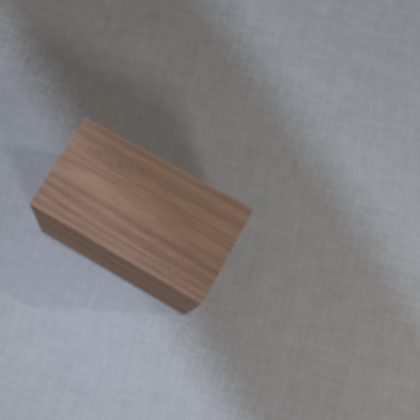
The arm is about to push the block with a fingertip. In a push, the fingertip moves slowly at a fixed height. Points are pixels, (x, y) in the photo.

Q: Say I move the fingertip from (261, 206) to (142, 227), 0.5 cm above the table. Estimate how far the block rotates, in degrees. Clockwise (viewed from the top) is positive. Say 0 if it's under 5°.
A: 30
